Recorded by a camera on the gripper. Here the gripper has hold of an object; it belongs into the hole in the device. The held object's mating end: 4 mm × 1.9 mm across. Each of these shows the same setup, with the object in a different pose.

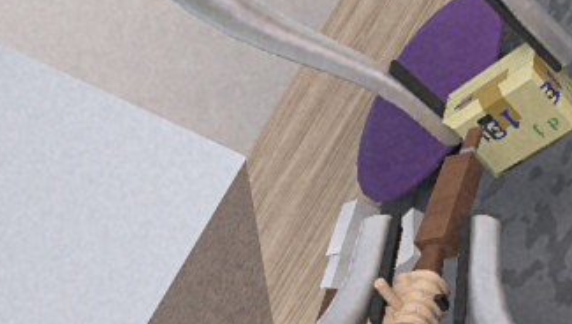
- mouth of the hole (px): (485, 120)

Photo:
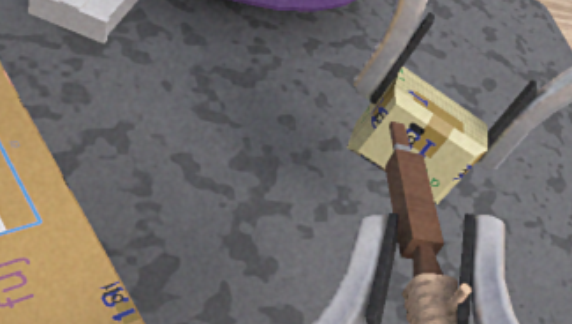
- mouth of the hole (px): (416, 128)

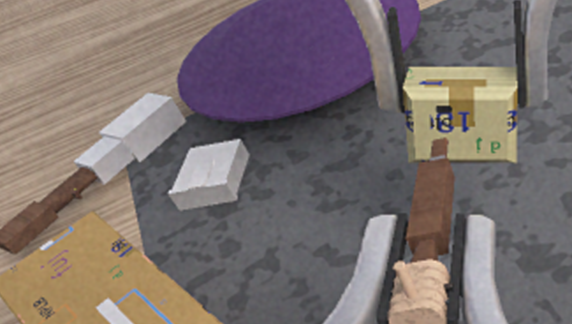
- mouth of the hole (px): (443, 109)

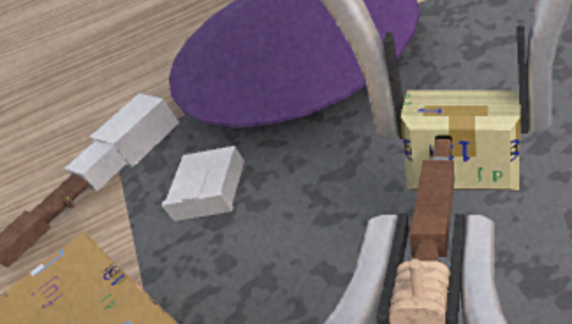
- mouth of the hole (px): (443, 139)

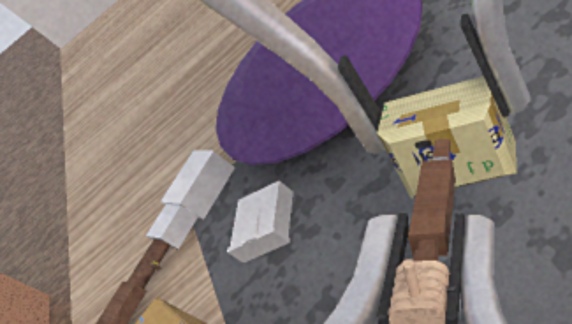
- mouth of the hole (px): (423, 144)

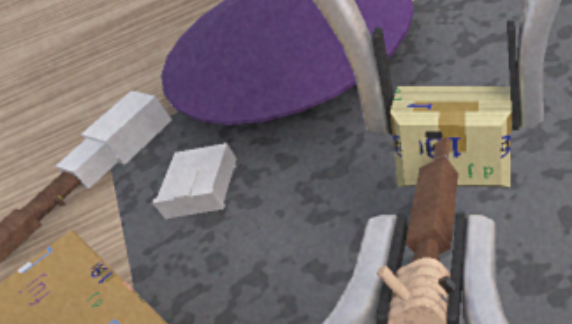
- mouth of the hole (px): (433, 134)

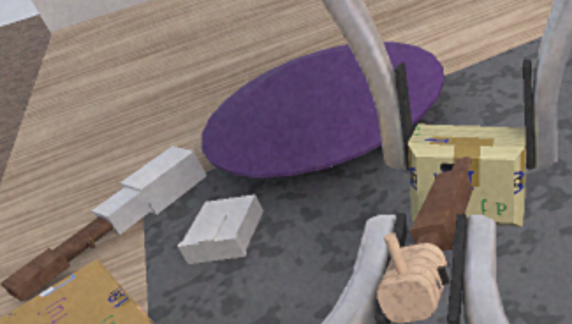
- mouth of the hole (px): (448, 167)
